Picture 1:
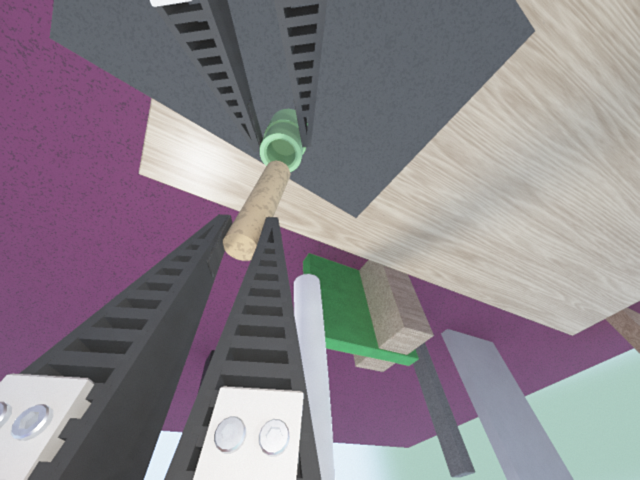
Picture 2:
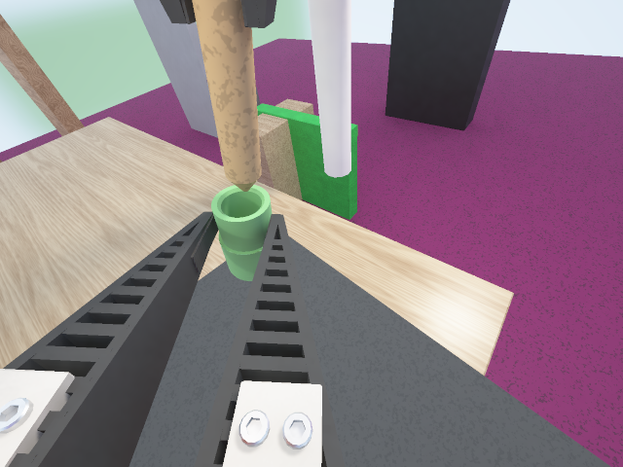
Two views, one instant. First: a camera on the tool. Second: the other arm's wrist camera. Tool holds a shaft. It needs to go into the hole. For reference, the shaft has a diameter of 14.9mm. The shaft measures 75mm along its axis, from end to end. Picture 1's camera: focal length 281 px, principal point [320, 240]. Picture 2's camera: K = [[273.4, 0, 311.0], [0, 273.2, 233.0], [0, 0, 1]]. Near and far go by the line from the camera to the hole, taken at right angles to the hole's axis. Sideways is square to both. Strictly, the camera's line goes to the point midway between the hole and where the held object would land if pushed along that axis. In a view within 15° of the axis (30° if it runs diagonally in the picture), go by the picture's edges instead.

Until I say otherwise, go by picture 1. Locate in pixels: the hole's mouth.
[280, 154]
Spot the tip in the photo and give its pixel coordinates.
[281, 165]
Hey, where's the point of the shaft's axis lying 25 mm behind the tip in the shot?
[270, 186]
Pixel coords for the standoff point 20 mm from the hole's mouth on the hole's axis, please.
[275, 170]
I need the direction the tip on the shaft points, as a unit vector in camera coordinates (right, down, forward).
[0.12, -0.65, 0.75]
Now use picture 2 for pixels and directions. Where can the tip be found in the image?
[245, 189]
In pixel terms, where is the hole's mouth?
[241, 201]
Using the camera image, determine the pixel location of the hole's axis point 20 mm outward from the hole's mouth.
[231, 160]
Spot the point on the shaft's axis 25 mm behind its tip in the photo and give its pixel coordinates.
[238, 137]
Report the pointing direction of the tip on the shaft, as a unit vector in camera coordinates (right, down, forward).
[-0.08, 0.66, 0.75]
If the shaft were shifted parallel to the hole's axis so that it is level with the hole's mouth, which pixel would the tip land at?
[246, 191]
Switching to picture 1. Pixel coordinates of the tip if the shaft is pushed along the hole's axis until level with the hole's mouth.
[281, 164]
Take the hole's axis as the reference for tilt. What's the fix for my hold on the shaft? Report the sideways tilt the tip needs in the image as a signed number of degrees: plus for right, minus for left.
-4°
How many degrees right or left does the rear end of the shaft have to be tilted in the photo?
4° right.
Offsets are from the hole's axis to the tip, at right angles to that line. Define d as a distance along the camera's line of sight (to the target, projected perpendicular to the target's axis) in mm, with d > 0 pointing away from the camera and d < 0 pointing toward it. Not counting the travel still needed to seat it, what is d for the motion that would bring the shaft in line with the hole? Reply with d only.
-6
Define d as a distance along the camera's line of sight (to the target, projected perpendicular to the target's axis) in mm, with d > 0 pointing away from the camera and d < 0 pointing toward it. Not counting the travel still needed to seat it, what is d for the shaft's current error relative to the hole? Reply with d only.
6
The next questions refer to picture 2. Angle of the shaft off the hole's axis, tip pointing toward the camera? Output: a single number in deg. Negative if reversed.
-2
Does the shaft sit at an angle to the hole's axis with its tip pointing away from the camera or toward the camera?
away
